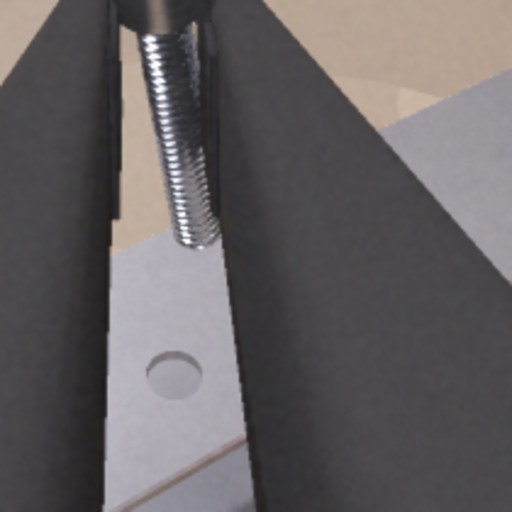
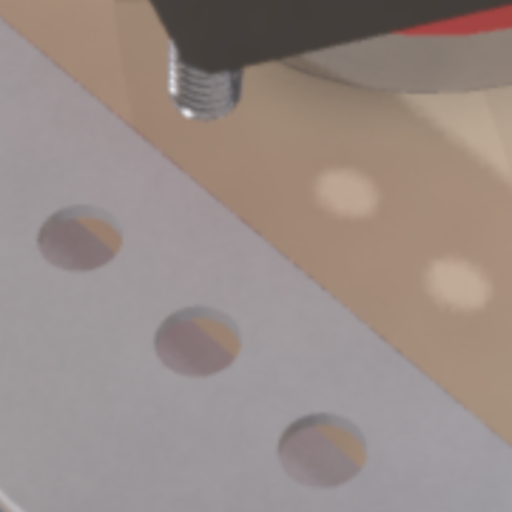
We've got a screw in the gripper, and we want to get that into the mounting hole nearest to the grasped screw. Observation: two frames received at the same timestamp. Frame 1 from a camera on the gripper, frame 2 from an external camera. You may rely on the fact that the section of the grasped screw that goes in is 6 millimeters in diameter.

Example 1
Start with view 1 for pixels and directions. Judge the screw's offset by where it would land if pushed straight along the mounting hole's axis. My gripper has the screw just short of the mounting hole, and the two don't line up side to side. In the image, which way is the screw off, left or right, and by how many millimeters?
Right, 3 mm

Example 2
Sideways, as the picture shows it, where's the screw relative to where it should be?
Too far right

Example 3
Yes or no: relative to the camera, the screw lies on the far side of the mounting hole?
No

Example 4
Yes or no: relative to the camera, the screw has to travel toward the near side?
No
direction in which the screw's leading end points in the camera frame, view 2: [-0.08, 0.57, 0.82]
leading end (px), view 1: [197, 230]
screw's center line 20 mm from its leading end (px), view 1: [176, 103]
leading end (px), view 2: [205, 91]
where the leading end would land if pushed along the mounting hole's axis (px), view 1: [196, 388]
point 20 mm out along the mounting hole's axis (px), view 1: [173, 270]
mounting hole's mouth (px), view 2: [198, 341]
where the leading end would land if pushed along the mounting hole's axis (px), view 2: [215, 310]
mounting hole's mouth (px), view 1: [174, 374]

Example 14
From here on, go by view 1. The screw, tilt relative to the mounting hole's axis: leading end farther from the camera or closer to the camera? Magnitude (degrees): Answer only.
1° farther

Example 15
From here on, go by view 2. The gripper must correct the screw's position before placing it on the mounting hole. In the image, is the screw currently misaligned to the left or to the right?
To the right

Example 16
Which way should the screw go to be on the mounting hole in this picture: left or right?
left
